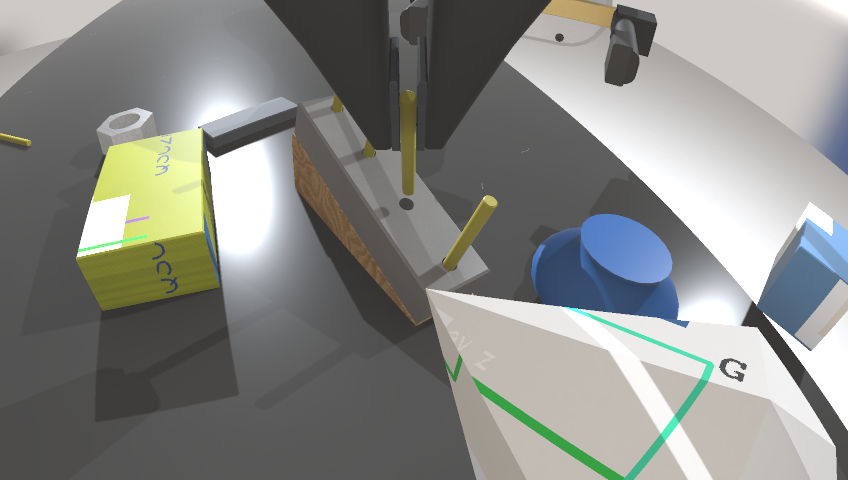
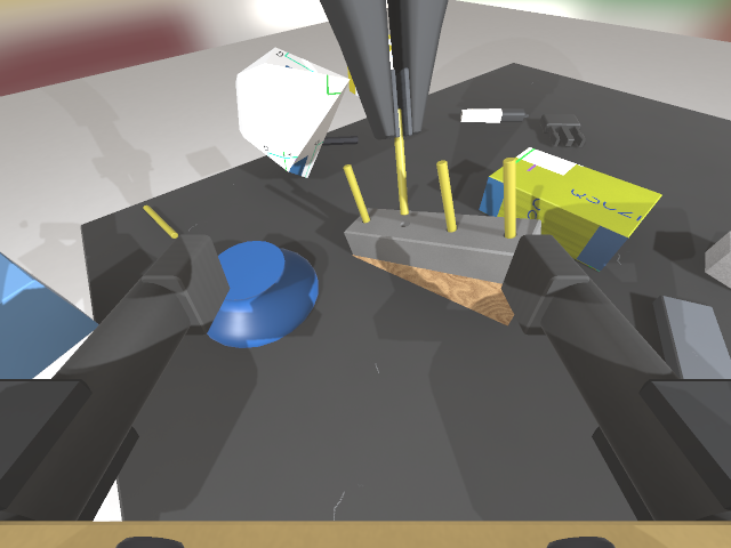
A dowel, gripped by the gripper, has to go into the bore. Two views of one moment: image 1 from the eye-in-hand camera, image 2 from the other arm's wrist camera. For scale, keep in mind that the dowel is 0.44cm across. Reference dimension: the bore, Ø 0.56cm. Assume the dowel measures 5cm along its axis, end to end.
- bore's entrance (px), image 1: [406, 204]
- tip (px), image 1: [408, 190]
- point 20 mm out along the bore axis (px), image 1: [422, 167]
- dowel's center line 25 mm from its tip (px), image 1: [408, 150]
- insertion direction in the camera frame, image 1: [-0.29, 0.54, 0.79]
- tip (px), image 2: [404, 214]
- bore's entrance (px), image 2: [405, 224]
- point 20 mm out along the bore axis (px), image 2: [396, 192]
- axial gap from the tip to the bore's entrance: 0.0064 m
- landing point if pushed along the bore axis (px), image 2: [407, 224]
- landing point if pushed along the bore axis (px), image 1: [403, 201]

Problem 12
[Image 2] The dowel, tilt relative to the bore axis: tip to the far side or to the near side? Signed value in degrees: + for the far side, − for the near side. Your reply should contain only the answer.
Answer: -16

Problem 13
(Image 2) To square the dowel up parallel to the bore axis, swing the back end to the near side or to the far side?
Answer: near side

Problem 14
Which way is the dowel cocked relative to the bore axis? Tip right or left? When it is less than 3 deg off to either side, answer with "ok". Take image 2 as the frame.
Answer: left

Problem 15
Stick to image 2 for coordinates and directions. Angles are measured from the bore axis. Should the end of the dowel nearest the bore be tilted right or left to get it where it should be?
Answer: right

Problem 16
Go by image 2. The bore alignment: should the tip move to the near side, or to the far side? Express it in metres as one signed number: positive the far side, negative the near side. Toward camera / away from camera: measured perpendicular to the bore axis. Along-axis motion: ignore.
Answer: 0.0005

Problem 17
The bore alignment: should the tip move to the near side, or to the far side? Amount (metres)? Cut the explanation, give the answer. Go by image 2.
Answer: 0.0005 m to the far side

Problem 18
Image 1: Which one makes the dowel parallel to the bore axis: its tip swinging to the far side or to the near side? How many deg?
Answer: 16 deg to the near side

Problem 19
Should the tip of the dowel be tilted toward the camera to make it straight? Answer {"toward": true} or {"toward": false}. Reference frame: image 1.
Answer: {"toward": true}

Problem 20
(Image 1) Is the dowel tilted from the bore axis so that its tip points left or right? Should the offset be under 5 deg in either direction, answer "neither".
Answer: right

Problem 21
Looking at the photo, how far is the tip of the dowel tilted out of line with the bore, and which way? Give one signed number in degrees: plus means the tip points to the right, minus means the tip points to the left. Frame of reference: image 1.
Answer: 11°
